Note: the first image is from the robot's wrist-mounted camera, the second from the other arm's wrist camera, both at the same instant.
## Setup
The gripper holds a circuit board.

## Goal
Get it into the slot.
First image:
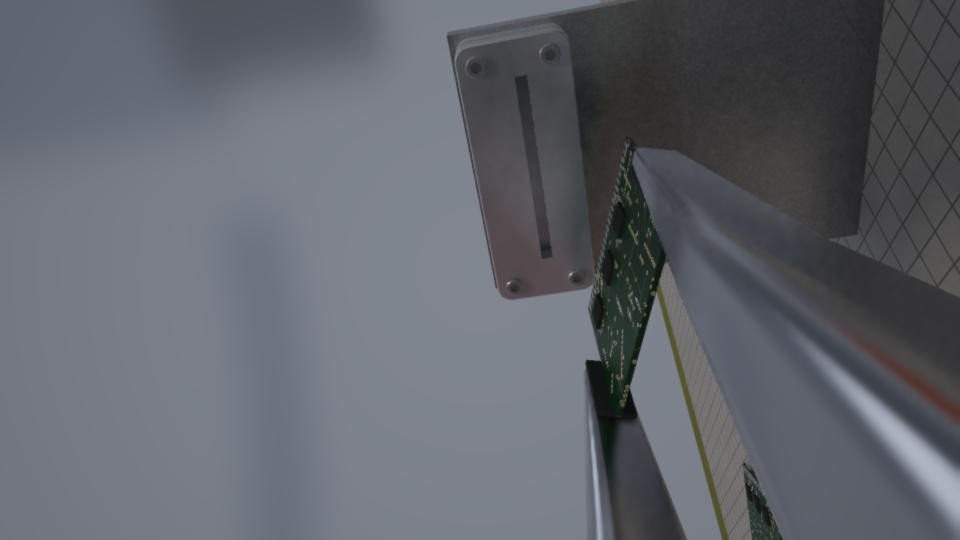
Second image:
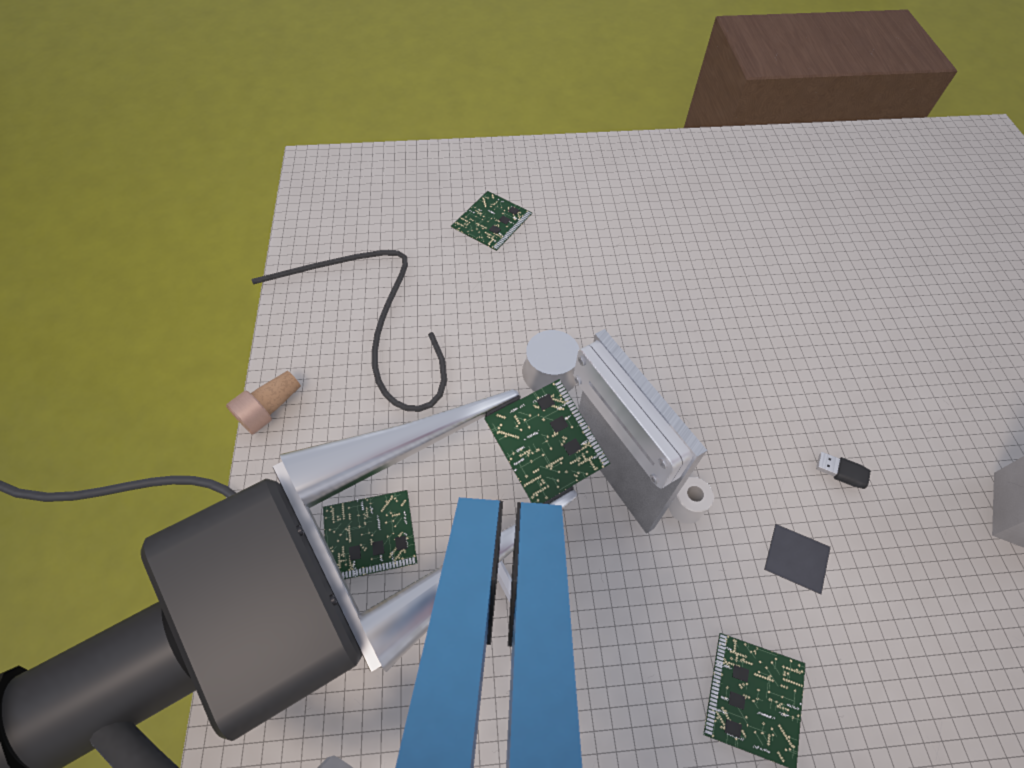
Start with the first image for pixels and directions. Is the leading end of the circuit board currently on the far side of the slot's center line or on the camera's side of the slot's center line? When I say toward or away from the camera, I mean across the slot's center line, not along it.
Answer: far side
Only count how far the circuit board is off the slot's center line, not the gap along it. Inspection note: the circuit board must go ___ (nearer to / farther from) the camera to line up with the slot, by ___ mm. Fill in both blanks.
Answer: Nearer to, 18.9 mm
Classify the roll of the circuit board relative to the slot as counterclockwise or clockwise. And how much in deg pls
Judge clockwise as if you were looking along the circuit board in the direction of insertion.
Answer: clockwise, 16°
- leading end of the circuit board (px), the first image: [608, 228]
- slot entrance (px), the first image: [535, 173]
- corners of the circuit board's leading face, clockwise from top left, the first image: [625, 139], [631, 139], [593, 306], [588, 305]
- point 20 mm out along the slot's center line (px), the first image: [540, 202]
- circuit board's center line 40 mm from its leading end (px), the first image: [636, 305]
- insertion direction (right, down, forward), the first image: [0.01, -0.49, 0.87]
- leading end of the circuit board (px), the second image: [584, 420]
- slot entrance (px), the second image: [620, 421]
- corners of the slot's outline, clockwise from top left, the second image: [589, 380], [654, 463], [653, 466], [588, 383]
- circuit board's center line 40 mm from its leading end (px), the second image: [521, 455]
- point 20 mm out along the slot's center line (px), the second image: [588, 439]
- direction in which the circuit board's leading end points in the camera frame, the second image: [0.86, -0.44, 0.28]
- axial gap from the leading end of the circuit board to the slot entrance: 0.0081 m
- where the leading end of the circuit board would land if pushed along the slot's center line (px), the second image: [596, 414]
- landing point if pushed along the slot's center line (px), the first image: [603, 216]
